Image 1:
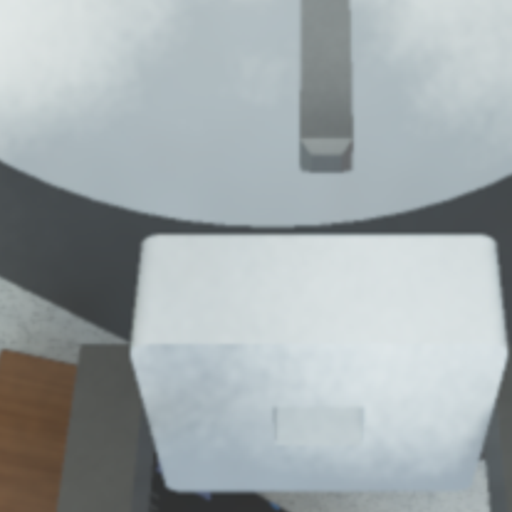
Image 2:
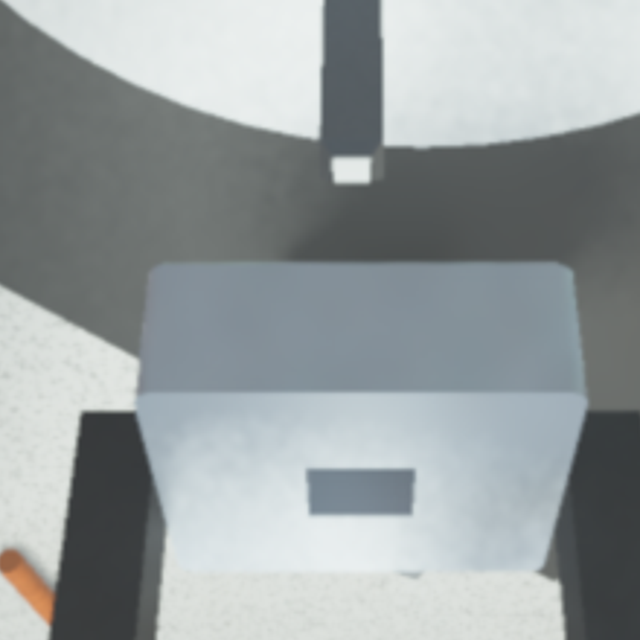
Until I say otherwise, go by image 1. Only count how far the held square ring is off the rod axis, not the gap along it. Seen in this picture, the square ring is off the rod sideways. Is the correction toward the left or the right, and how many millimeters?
Toward the right, 0.8 mm

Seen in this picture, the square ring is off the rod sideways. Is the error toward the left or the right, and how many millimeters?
Toward the left, 0.8 mm

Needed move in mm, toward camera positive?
-0.9 mm
